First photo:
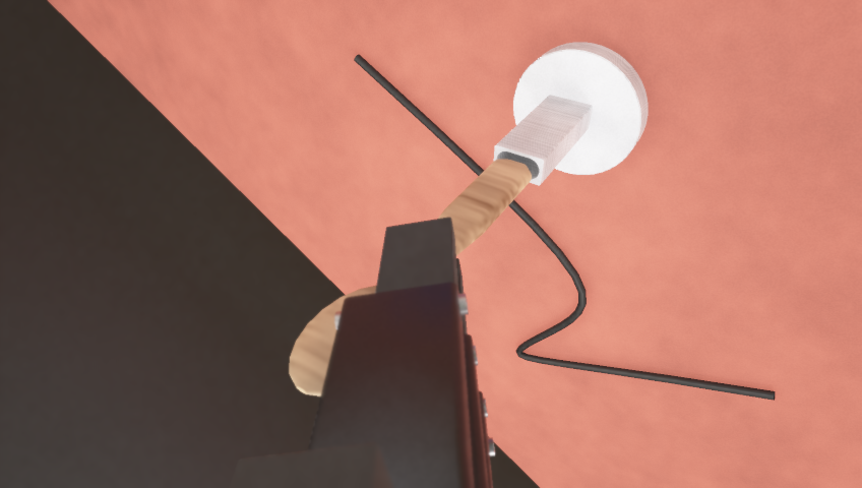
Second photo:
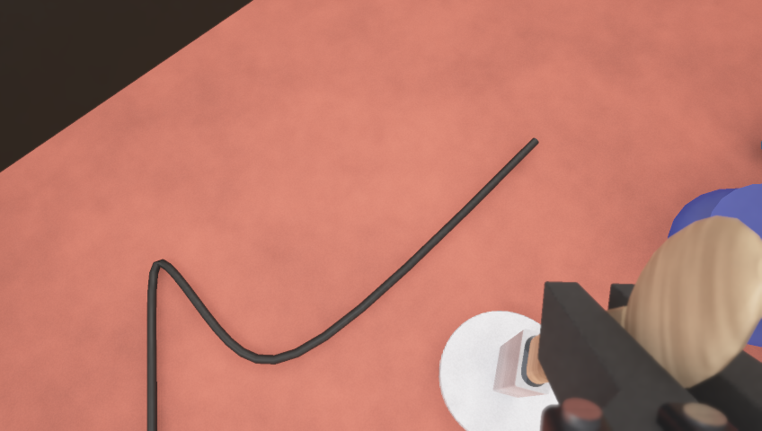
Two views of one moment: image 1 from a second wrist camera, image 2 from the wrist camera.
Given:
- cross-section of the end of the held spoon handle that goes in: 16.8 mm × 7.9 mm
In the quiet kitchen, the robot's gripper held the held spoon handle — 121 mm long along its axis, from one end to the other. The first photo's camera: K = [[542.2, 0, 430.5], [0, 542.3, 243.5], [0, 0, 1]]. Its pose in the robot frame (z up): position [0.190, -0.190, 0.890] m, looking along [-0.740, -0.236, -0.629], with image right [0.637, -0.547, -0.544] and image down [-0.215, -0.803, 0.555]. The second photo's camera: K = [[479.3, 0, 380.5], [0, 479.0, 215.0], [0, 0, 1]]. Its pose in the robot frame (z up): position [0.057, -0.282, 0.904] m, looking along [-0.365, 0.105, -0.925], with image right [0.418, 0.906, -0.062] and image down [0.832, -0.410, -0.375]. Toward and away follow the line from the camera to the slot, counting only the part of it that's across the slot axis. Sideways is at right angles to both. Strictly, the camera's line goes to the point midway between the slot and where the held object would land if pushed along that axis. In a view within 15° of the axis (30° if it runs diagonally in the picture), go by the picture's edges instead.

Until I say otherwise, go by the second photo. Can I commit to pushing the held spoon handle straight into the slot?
Yes. It's lined up and straight, so slide it straight in.

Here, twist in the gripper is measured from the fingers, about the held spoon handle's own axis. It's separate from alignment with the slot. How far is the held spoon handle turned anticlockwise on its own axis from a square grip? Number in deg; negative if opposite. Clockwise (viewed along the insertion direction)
-12
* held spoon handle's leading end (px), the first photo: (516,166)
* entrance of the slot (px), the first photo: (517,165)
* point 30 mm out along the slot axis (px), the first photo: (480,204)
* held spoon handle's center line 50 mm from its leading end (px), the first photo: (449,236)
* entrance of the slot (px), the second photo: (536,360)
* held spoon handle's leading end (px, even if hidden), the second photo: (536,360)
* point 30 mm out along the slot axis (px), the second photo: (559,351)
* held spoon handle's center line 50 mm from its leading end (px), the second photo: (582,342)
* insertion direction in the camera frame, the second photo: [0.06, 0.37, 0.92]
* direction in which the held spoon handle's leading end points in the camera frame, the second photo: [0.06, 0.37, 0.93]
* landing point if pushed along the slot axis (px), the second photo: (536,360)
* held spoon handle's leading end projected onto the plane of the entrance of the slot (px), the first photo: (517,165)
